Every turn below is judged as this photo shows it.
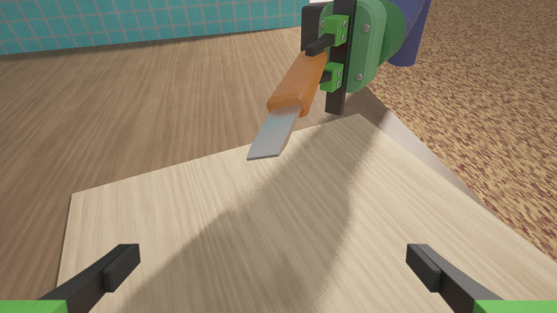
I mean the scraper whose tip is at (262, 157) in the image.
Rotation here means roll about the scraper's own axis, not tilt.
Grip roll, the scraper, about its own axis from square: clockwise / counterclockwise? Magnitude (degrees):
Counterclockwise, 17 degrees
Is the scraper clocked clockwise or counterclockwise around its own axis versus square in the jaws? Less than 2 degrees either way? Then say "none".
Counterclockwise
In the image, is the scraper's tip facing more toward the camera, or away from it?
Toward
